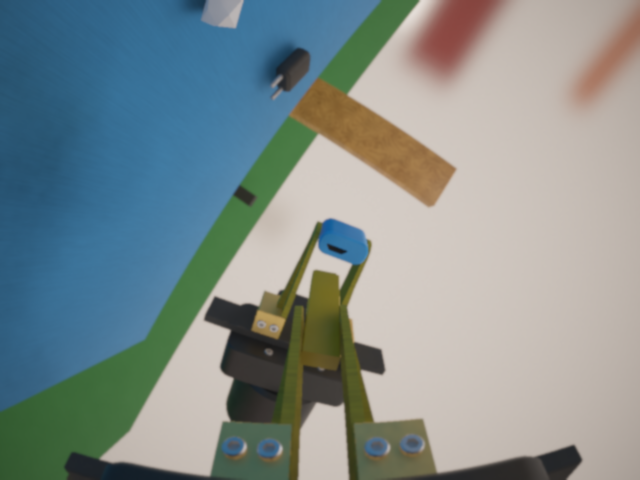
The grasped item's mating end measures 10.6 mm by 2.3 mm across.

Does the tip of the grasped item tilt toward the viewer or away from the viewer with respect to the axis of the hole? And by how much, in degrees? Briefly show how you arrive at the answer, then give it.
Tip at [325, 273]
50 mm back along its center line: [321, 335]
If it were straight, that would be at [321, 344]
The difference has a component of 9.0 px toward the viewer
At about 2.0 px/mm, that's 9.0 / 2.0 = 4.5 mm
Its back end leans asin(4.5 / 50) = 5° that way, so its tip points away from the viewer
So: away, 5°
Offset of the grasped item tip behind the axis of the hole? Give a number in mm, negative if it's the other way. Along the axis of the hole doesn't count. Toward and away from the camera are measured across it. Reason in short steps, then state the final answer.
Tip at [325, 273], hole at [336, 249]
Gap along the axis ≈ 18.9 mm
Pushed straight in, it lands at [326, 254]
Its miss has a component of 5.1 px away from the viewer
Scale that way ≈ 1.66 px/mm
Offset = 5.1 / 1.66 = 3.1 mm
So: 3.1
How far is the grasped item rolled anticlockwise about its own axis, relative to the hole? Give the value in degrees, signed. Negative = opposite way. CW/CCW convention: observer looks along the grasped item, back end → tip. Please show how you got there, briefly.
Across its tip, its midline runs from [315, 271] to [335, 275]
Matched to the hole, that would run from [315, 269] to [334, 276]
So it's rolled about 11° anticlockwise
So: 11
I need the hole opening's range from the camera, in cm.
18.6 cm
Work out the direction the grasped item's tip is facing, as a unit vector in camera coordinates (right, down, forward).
[0.04, -0.36, 0.93]
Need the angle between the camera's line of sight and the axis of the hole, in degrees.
28°
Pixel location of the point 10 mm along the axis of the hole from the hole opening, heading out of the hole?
[336, 259]
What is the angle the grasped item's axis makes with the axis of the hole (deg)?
5°
